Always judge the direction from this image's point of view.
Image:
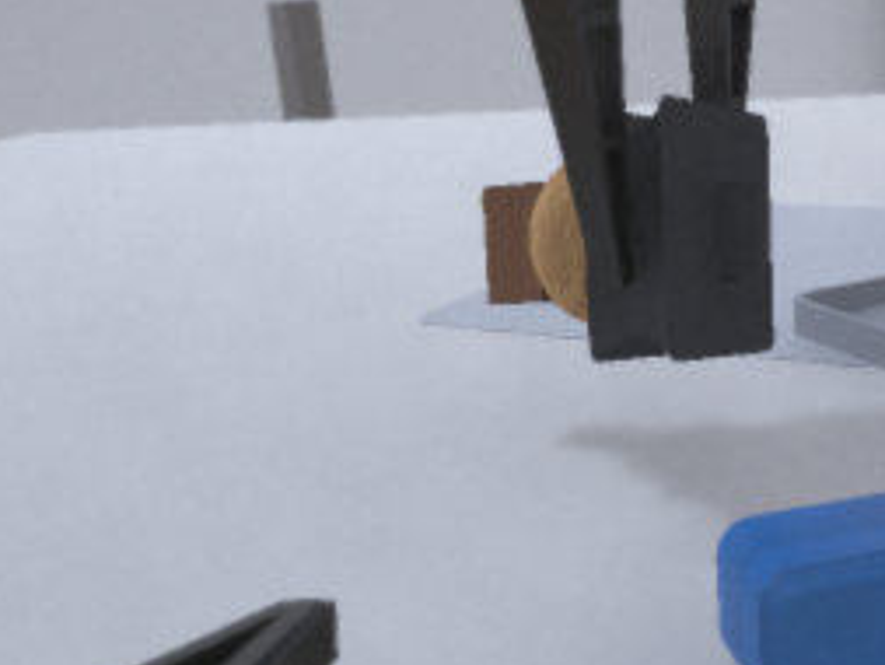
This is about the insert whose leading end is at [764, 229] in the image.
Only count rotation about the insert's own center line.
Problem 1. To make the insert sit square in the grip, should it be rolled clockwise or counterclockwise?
counterclockwise
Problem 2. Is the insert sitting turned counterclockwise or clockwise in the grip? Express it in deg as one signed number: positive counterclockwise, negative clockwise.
-13.1
